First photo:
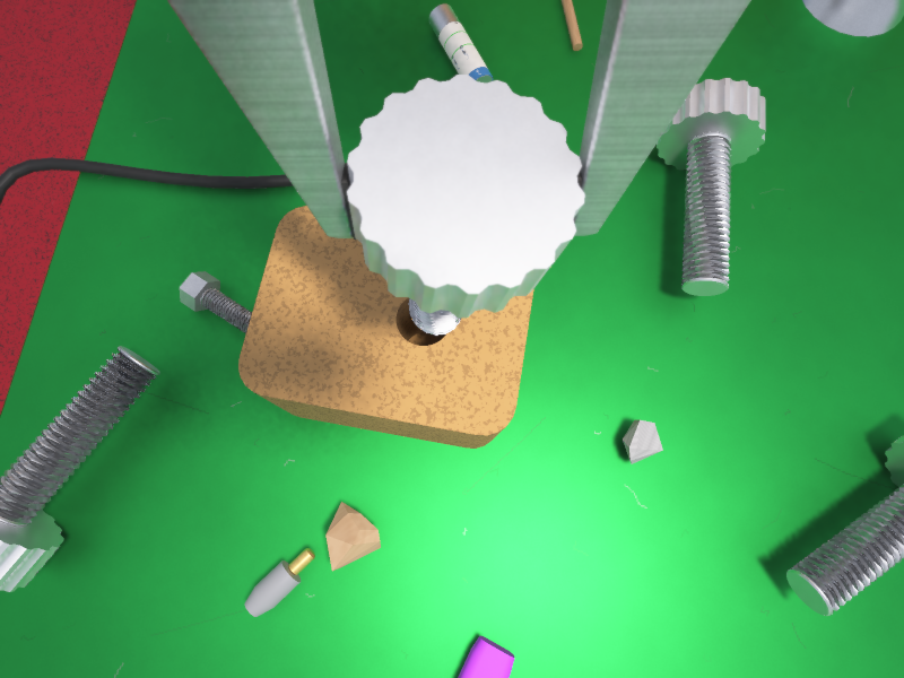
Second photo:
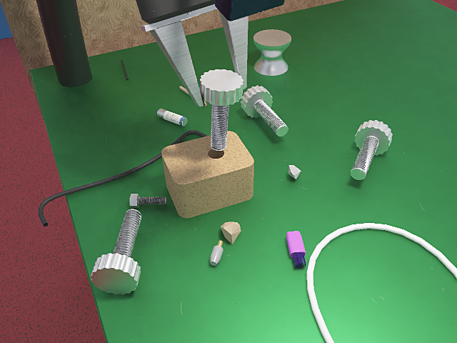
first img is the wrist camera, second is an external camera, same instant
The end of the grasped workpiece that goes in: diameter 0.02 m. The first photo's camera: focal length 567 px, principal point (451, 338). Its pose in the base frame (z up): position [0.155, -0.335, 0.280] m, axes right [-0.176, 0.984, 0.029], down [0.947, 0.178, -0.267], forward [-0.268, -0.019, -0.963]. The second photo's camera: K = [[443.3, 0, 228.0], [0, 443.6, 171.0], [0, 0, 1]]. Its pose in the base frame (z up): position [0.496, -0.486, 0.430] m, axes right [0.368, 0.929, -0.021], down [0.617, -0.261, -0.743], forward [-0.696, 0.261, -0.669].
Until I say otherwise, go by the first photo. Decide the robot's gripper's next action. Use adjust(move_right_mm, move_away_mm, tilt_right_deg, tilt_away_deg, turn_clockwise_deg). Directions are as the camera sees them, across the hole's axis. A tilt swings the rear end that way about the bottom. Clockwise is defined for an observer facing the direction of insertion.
adjust(-4.7, -1.2, -4, 2, 0)
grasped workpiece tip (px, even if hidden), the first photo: (436, 308)
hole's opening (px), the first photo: (423, 319)
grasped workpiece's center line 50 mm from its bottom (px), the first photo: (448, 257)
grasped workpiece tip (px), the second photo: (218, 146)
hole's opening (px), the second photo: (216, 153)
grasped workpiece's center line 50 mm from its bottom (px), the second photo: (220, 112)
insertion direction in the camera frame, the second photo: [0.02, 0.74, 0.67]
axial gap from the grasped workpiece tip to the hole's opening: 8 mm
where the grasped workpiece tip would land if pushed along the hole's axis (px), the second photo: (218, 151)
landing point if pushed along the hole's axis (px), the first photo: (436, 315)
